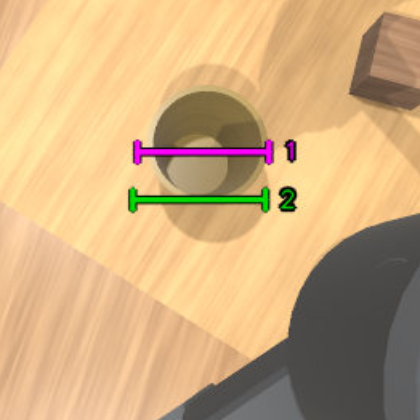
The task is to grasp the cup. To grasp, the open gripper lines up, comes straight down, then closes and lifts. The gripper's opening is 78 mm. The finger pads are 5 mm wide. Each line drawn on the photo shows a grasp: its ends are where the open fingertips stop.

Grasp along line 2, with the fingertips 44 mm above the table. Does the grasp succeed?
No.
